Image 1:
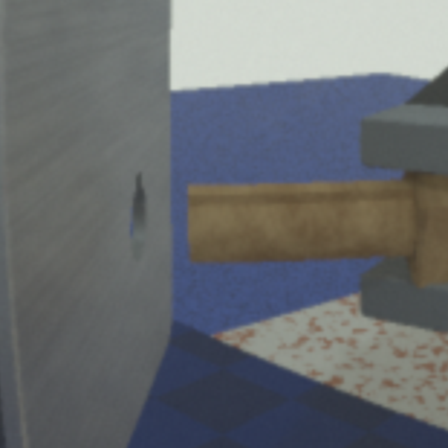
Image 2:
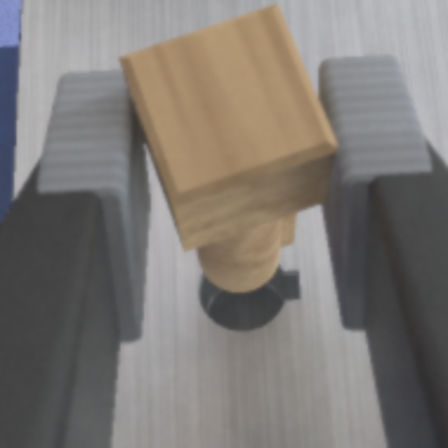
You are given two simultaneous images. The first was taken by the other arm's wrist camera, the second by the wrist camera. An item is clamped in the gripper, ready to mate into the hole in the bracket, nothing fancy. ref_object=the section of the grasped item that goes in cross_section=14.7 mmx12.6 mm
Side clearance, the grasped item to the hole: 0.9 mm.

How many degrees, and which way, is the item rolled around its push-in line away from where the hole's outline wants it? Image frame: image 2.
16.8° counterclockwise.
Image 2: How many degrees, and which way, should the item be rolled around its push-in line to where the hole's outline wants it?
16.8° clockwise.
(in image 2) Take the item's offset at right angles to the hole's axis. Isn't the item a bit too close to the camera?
No
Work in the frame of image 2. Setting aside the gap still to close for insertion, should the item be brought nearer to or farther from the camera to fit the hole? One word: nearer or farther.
nearer
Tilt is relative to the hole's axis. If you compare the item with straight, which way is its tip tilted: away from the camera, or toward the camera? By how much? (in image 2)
Away from the camera, 6.4 degrees
